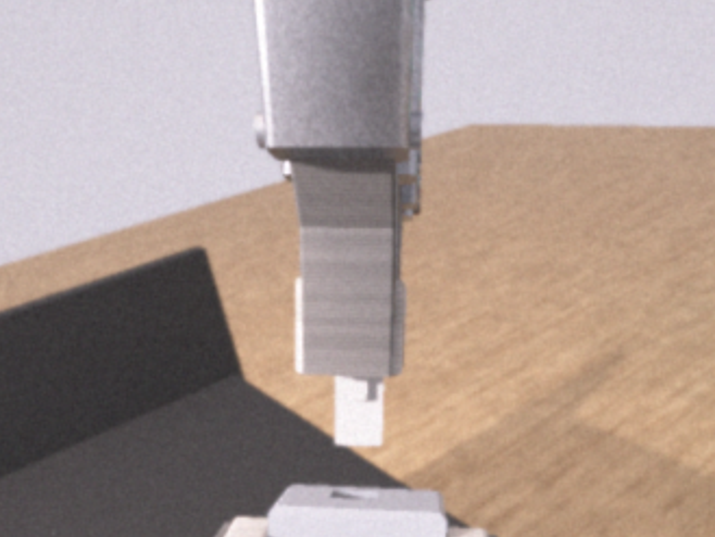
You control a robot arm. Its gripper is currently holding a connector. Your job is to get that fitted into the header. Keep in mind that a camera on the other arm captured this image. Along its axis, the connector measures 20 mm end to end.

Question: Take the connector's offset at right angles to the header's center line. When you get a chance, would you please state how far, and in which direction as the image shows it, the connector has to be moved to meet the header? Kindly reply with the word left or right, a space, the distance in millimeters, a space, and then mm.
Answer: left 1 mm

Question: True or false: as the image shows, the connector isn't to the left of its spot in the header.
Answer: True

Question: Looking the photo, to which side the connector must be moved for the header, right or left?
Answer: Left
